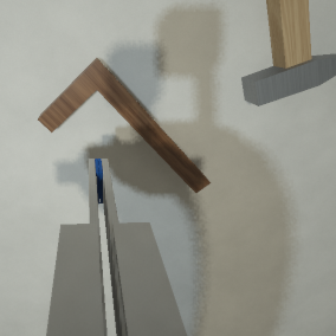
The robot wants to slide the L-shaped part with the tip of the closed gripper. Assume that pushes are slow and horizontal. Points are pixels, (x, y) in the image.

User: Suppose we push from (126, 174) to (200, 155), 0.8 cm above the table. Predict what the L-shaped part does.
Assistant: It slides, and turns counterclockwise by about 20° (seen from above).
